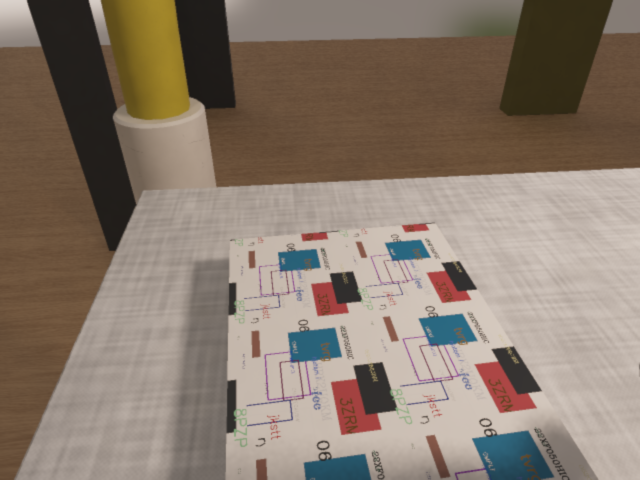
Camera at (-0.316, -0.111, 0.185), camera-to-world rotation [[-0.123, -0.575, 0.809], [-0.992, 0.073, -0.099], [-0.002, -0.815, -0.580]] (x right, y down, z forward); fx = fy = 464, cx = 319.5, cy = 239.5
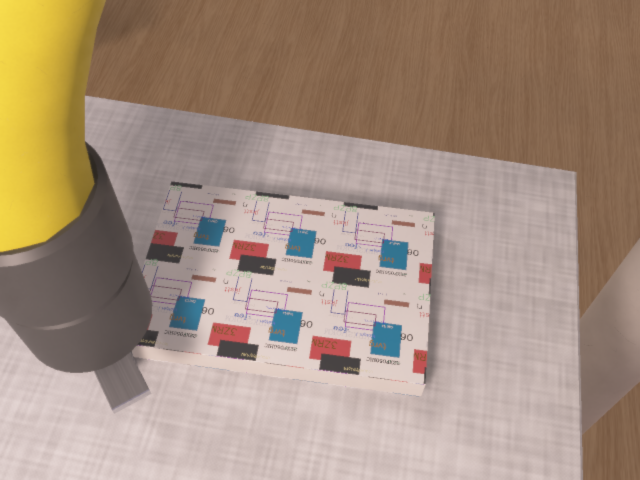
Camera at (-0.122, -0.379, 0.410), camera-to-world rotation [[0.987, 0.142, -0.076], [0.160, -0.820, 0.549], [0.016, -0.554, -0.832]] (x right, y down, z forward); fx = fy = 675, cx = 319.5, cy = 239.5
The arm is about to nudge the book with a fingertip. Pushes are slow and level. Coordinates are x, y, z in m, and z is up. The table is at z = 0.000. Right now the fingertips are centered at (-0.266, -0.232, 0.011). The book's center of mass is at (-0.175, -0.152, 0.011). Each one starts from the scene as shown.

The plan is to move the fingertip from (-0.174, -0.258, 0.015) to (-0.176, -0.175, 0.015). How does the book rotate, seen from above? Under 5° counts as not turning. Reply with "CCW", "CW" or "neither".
neither

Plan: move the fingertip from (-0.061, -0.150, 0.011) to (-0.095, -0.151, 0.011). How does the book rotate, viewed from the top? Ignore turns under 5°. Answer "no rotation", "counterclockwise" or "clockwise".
no rotation

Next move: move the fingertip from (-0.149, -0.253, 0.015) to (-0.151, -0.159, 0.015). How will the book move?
It slides, and turns counterclockwise by about 20° (seen from above).
